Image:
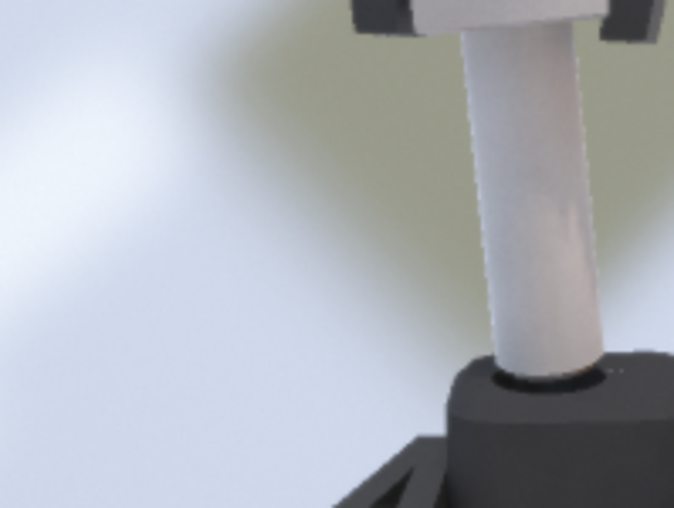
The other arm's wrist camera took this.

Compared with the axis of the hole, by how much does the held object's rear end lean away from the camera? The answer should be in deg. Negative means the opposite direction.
-5

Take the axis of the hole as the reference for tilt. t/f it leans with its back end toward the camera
true

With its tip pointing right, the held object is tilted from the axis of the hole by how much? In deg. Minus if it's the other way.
5

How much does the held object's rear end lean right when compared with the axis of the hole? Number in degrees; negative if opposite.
-5
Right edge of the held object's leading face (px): (594, 359)
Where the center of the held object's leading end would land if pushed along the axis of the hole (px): (550, 370)
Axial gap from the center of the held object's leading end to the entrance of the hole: 0.7 mm
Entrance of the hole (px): (548, 377)
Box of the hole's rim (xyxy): [491, 361, 605, 394]
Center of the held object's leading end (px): (550, 364)
